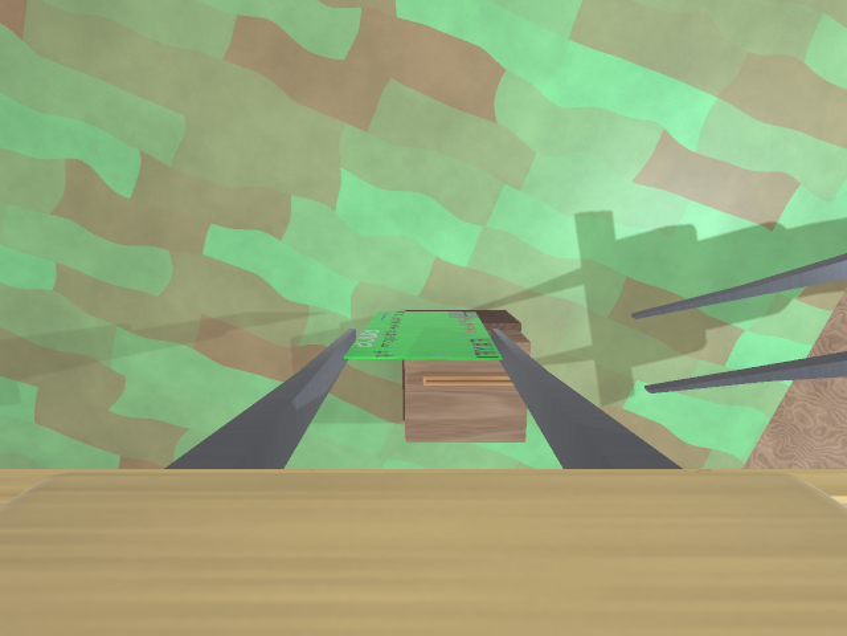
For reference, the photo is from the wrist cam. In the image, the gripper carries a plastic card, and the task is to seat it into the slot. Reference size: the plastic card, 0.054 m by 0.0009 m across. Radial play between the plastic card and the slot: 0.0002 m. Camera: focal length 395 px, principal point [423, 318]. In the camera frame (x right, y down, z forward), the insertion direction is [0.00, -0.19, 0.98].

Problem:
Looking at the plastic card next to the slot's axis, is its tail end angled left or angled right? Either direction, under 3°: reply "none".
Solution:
none
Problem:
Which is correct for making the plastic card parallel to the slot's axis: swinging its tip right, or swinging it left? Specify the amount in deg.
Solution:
left, 1°
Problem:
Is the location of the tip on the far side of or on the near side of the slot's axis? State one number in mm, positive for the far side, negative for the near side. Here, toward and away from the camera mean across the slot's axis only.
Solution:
-46.9
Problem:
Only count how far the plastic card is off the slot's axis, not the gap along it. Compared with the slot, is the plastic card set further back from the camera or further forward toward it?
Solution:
Further forward
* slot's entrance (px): [472, 381]
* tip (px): [426, 312]
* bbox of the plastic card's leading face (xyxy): [380, 311, 472, 313]
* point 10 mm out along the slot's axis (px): [475, 387]
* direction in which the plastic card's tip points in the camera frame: [0.02, -0.20, 0.98]
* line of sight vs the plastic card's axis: 11°
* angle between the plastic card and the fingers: 1°
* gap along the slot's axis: 3.5 mm
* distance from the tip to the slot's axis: 49.5 mm
